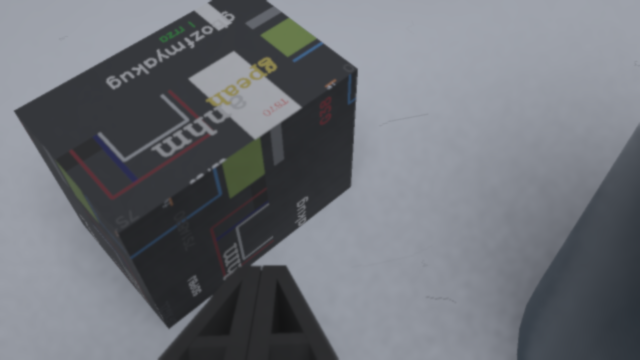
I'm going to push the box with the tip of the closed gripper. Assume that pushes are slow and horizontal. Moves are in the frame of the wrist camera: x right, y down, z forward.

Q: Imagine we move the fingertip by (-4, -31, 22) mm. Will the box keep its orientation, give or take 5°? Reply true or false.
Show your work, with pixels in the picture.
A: The push goes from (264, 300) to (256, 146).
In the picture, it goes mostly up.
The center of mass is at (206, 154). Projected to the push's height, it's at (200, 132).
The push's line passes right of the center of mass.
Pushing up, right of the center of mass, turns it counterclockwise.
Answer: false
